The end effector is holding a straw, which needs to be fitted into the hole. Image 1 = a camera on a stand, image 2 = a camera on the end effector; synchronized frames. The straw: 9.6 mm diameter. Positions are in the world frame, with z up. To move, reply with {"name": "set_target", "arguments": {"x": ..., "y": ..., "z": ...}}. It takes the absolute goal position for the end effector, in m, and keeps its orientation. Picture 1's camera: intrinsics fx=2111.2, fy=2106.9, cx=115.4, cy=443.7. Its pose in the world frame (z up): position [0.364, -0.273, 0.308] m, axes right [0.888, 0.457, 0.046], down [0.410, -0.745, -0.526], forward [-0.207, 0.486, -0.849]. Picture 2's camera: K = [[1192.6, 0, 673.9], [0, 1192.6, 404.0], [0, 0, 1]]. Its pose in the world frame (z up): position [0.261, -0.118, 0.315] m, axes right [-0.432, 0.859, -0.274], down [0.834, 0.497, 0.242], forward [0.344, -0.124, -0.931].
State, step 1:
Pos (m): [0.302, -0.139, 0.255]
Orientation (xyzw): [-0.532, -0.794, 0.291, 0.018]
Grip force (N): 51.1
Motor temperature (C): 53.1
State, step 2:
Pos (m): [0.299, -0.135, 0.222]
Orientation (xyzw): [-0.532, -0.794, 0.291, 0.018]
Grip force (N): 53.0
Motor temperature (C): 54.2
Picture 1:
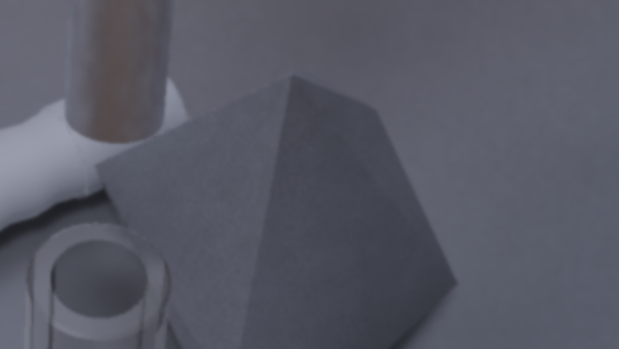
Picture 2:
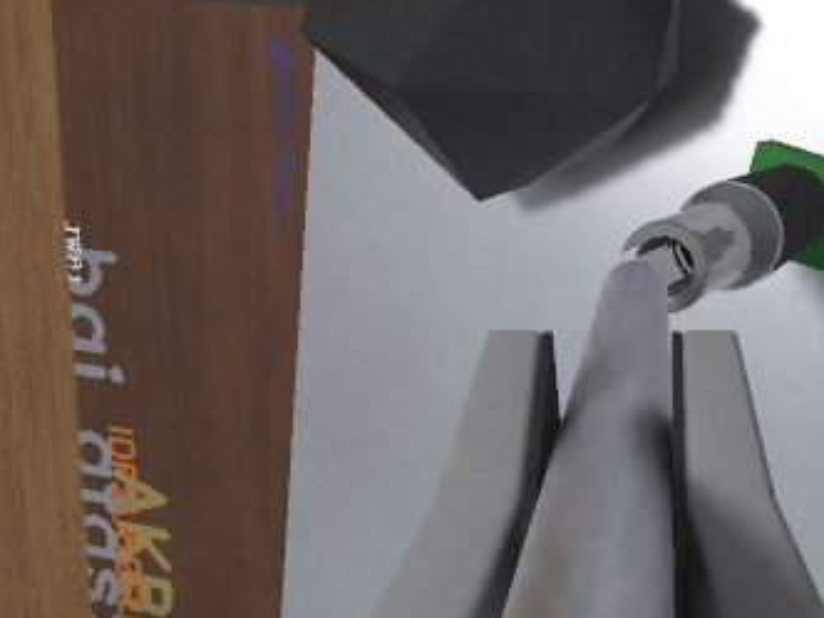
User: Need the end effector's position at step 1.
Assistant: [0.302, -0.139, 0.255]

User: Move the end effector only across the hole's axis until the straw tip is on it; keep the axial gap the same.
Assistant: {"name": "set_target", "arguments": {"x": 0.300, "y": -0.137, "z": 0.222}}
